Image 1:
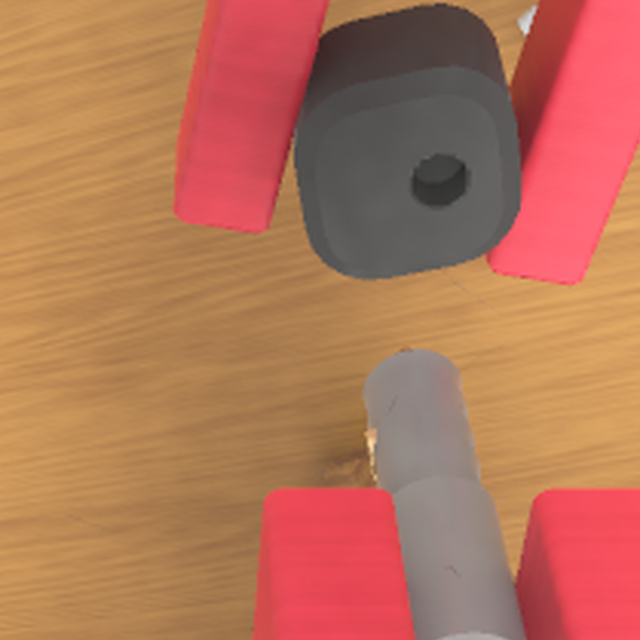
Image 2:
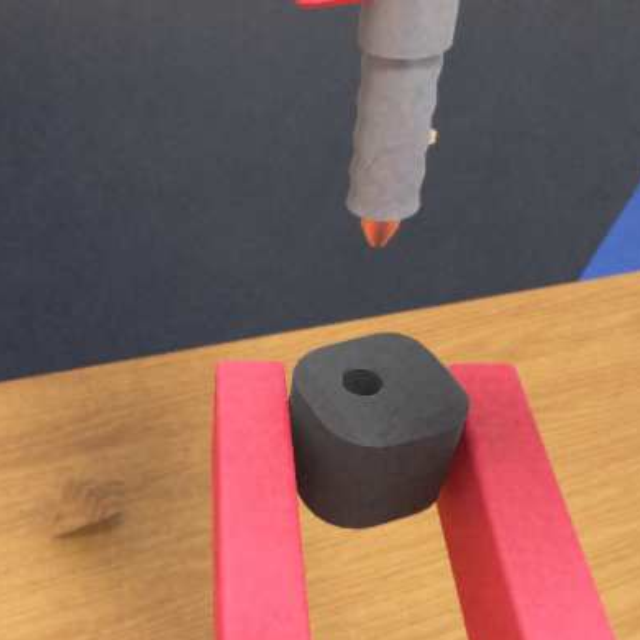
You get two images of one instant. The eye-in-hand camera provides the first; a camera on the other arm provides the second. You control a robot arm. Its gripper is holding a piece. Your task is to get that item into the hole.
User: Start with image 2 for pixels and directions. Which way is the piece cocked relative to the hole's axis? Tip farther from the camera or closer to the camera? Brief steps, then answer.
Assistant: If it were straight, the piece would be seen about 57° from end-on
It's seen about 59° from end-on
Its tail end leans 59 - 57 = 2° farther from the camera, so its tip points closer to the camera
=> closer

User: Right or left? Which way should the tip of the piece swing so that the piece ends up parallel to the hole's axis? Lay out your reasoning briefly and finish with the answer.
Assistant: Tip at [377, 243]
20 mm back along its center line: [400, 66]
If it were straight, that would be at [415, 70]
The difference has a component of 15.2 px left
At about 10.33 px/mm, that's 15.2 / 10.33 = 1.5 mm
Its tail end leans asin(1.5 / 20) = 4° that way, so its tip points right
=> left

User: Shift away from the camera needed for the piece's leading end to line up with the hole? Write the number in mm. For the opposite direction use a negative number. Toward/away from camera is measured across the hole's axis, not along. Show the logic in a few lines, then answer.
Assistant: Image 2: tip at [377, 243], hole at [362, 380]
Image 1: tip at [406, 356], hole at [440, 182]
Let g be the gap along the axis, d the offset away from image 2's camera, and s the offset to the right in image 2
s ≈ -1.8 mm
In image 2 it looks 15.6 mm out along the axis: 0.76 g + 0.65 d + 0.01 s = 15.6
In image 1 it looks -4.8 mm across the axis (right is positive): -0.63 d - 0.78 s = -4.8
Solving: g = 12.1 mm, d = 9.8 mm
=> -9.8

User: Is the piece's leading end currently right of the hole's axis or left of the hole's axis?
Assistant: left
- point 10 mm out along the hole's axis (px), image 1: [448, 236]
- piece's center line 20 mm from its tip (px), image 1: [433, 504]
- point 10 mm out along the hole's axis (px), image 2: [378, 311]
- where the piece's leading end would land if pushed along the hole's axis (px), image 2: [359, 326]
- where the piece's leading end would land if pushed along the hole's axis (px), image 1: [398, 288]

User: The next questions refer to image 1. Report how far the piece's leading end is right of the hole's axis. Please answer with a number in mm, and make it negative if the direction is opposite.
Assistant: -4.6

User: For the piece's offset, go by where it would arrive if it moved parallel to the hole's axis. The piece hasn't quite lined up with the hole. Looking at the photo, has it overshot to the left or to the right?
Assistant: It has overshot to the left.
